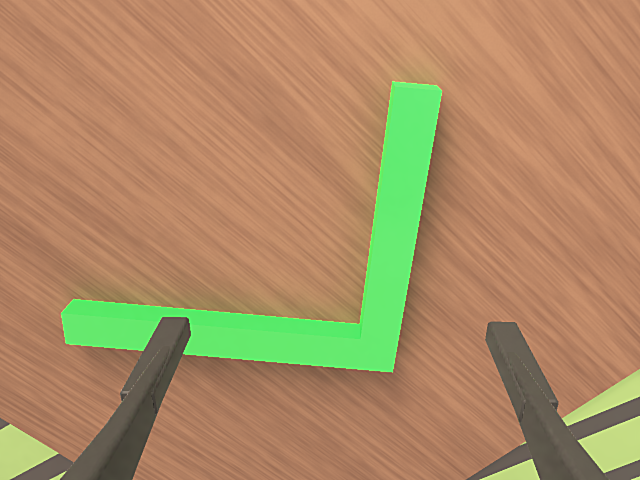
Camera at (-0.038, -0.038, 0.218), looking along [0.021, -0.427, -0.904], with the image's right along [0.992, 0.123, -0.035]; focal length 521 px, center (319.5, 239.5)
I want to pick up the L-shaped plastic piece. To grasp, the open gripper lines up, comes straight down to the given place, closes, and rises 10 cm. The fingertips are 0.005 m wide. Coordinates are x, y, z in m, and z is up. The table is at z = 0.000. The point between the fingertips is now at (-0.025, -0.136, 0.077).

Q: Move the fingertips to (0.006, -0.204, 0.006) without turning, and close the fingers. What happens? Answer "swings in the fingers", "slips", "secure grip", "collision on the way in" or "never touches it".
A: slips

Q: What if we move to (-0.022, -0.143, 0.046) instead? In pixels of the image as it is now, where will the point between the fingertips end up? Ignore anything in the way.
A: (341, 298)

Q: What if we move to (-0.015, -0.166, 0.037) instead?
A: (350, 337)
